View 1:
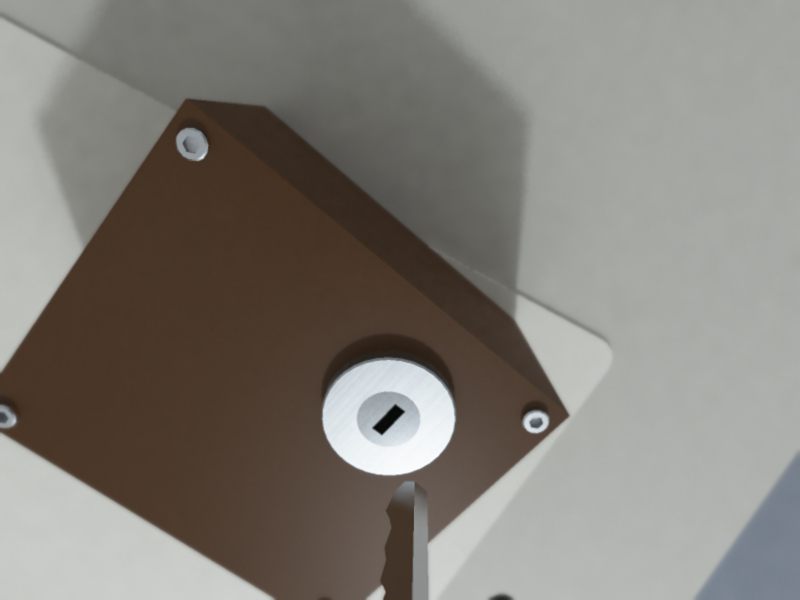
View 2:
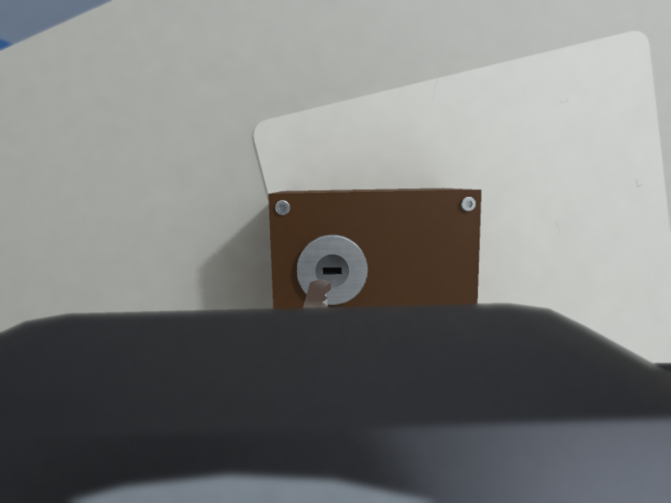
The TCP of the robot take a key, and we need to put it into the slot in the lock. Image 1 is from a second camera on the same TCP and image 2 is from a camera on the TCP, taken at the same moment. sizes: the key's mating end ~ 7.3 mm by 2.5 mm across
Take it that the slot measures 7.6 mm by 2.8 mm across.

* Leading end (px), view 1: x=405, y=490
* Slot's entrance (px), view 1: x=388, y=419
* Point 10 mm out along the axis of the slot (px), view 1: x=387, y=448
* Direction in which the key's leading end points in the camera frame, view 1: [0.04, -0.23, 0.97]
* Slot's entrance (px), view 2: x=332, y=270
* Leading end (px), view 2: x=321, y=283
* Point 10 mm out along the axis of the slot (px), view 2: x=332, y=276
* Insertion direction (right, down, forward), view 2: [-0.02, -0.16, 0.99]
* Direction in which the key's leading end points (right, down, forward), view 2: [0.03, -0.26, 0.97]
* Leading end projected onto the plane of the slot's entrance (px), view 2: x=322, y=268
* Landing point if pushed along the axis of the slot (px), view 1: x=404, y=409
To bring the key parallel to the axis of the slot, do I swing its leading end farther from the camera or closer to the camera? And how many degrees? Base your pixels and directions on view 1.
6° closer
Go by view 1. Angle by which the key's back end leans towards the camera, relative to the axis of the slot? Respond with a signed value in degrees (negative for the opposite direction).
+6
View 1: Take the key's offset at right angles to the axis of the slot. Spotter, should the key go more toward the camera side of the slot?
No
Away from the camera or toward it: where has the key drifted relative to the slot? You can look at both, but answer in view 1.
Toward it
